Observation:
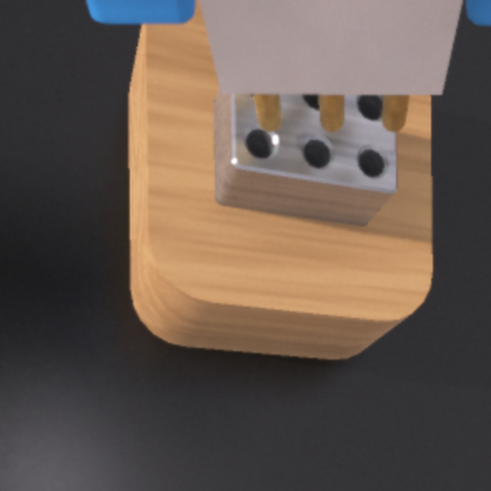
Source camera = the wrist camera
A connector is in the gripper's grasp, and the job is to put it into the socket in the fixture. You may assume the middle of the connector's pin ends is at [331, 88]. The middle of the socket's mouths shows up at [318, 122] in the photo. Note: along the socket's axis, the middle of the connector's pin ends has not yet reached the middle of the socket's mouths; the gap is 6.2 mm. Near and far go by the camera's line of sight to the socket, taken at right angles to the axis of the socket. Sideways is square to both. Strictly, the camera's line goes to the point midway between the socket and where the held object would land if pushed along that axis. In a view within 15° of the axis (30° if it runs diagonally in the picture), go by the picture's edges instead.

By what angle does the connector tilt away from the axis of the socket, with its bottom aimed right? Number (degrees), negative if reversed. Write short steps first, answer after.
Bottom at [331, 88]
10 mm back along its center line: [331, 40]
If it were straight, that would be at [359, 42]
The difference has a component of 24.8 px left
At about 9.02 px/mm, that's 24.8 / 9.02 = 2.7 mm
Its top leans asin(2.7 / 10) = 16° that way, so its bottom points right
Answer: 16
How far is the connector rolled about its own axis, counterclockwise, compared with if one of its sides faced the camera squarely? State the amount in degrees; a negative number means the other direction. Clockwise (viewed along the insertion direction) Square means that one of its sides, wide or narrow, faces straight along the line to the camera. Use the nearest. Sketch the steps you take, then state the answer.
Across its bottom, its midline runs from [261, 88] to [401, 88]
Square to the camera, that would run from [261, 88] to [401, 88]
So it's rolled about 0°
Answer: 0
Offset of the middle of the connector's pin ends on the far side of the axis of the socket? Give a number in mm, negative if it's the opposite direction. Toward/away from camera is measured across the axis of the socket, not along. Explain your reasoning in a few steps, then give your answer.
Bottom at [331, 88], socket at [318, 122]
Gap along the axis ≈ 6.2 mm
Pushed straight in, it lands at [316, 113]
Its miss has a component of 6.2 px away from the camera
Scale that way ≈ 6.66 px/mm
Offset = 6.2 / 6.66 = 0.9 mm
Answer: 0.9
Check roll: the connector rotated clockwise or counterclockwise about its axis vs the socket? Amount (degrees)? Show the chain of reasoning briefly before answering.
Across its bottom, its midline runs from [261, 88] to [401, 88]
Matched to the socket, that would run from [261, 88] to [401, 88]
So it's rolled about 0°
Answer: 0°
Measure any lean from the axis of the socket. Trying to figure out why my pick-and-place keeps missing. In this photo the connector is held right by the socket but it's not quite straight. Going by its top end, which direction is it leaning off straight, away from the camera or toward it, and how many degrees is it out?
Toward the camera, 11°
